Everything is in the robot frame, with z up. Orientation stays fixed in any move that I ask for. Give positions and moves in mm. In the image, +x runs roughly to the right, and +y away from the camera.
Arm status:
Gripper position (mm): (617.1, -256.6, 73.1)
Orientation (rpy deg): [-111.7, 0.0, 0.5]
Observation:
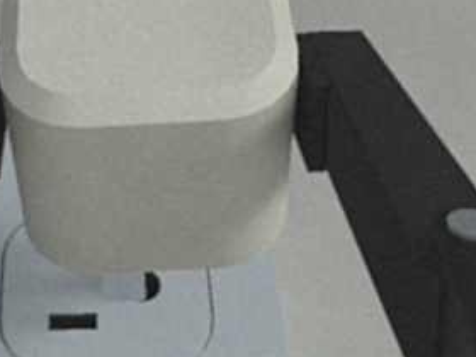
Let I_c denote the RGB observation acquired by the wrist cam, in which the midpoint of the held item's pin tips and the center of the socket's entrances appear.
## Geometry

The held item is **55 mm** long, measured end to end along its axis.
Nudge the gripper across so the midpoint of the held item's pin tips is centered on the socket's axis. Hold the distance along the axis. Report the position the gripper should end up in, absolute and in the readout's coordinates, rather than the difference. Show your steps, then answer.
Now at (617.1, -256.6, 73.1)
Move by (-8.1, -0.1, 0.0)
x: 617.1 - 8.1 = 609.0
y: -256.6 - 0.1 = -256.7
z: 73.1 + 0.0 = 73.1
=> (609.0, -256.7, 73.1)
